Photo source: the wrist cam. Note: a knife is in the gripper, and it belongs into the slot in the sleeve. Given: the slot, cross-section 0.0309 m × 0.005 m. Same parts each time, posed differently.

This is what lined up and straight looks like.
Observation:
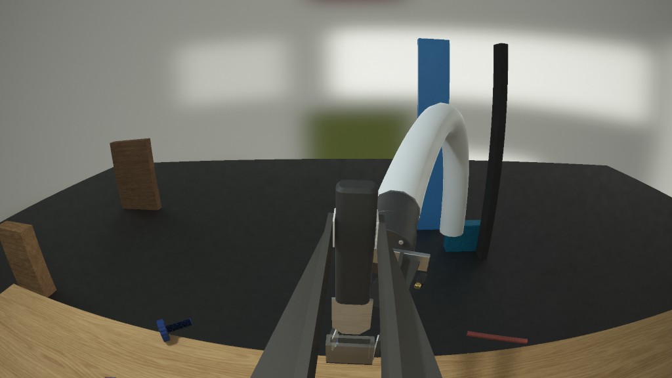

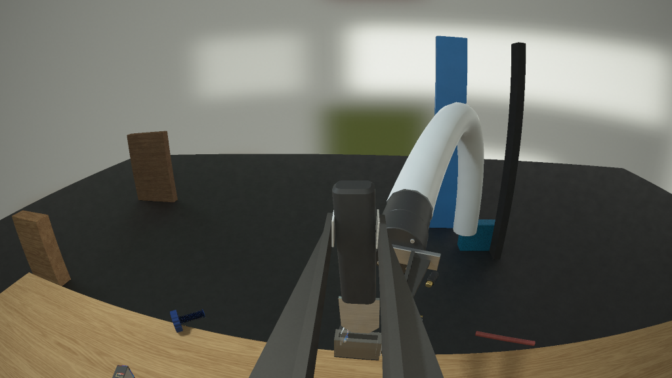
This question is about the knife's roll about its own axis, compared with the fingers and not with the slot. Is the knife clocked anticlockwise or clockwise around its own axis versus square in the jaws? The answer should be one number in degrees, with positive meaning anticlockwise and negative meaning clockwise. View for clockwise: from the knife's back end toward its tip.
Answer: -5

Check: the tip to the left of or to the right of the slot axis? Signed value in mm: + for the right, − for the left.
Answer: 1.2

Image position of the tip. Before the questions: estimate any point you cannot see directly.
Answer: (360, 332)

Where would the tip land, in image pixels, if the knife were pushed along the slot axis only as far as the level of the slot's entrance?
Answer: (359, 341)

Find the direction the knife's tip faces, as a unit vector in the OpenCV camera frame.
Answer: [0.07, 0.89, 0.45]

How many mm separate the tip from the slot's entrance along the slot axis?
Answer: 12.3 mm

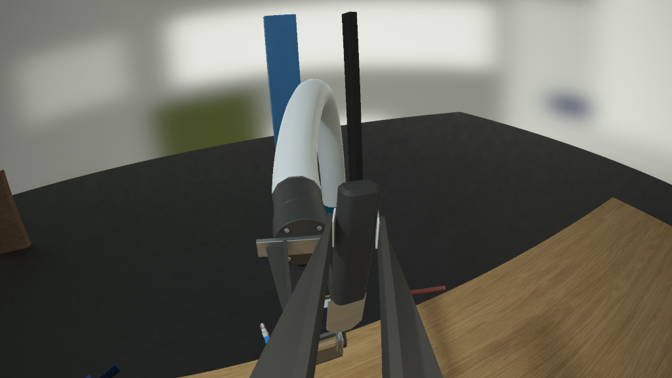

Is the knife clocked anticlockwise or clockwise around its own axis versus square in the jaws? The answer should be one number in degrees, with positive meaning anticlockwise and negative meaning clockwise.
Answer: 27

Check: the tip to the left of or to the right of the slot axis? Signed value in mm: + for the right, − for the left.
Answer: 18.4

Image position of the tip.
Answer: (343, 330)

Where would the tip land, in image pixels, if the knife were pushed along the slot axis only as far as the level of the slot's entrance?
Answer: (343, 334)

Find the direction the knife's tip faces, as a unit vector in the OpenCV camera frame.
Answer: [-0.06, 0.88, 0.46]

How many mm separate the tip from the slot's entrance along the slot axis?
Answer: 4.9 mm

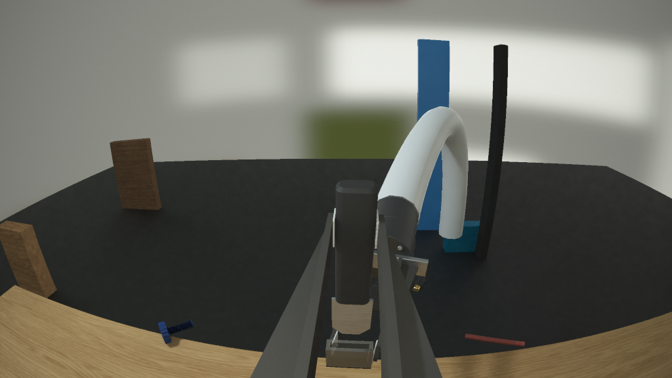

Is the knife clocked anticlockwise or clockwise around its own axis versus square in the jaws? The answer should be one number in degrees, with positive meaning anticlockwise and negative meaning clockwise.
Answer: 0

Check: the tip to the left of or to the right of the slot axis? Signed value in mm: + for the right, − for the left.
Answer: 0.1

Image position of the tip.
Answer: (350, 333)

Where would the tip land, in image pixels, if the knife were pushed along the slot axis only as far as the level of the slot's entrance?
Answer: (349, 347)

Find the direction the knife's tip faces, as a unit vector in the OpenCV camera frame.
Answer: [0.00, 0.90, 0.44]

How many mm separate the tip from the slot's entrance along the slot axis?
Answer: 17.8 mm

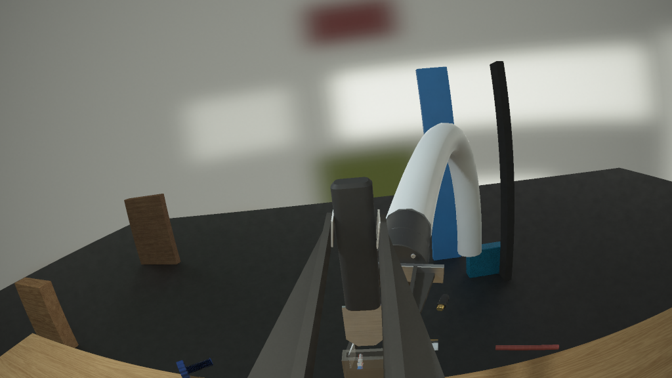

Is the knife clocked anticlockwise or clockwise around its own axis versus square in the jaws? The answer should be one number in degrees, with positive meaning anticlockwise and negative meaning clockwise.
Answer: 0

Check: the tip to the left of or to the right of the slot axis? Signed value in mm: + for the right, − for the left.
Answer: 0.1

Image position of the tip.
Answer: (366, 345)

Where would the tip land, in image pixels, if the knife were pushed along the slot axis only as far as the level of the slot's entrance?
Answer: (367, 354)

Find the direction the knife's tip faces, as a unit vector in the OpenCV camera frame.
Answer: [0.11, 0.94, 0.31]

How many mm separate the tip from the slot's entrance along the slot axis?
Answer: 10.0 mm

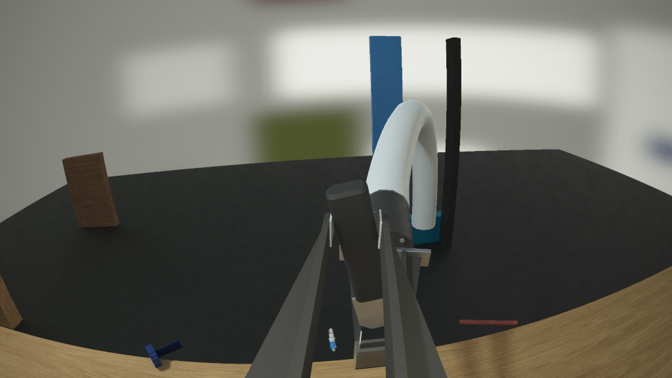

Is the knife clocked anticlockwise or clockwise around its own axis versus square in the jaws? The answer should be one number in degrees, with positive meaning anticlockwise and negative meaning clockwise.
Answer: 8

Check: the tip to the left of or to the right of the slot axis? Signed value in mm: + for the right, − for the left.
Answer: -2.3

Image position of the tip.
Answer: (379, 326)

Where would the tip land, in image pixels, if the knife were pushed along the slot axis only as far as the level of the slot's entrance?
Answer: (378, 336)

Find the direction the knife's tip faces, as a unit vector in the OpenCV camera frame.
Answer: [0.22, 0.85, 0.47]

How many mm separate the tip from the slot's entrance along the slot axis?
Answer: 12.4 mm
